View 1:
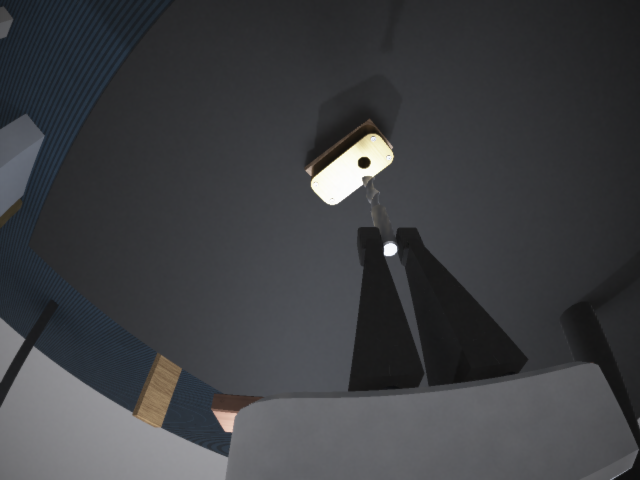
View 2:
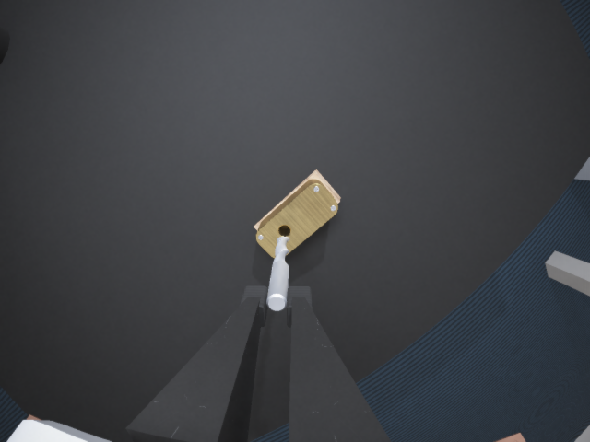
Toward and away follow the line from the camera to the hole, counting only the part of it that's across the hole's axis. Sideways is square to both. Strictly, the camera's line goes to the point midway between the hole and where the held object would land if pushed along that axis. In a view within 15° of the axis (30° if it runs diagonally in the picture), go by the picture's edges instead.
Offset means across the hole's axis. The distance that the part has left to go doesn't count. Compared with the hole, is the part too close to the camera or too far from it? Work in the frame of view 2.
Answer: Too close
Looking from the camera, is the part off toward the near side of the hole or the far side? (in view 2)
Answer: Near side
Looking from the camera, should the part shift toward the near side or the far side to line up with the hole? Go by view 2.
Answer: Far side
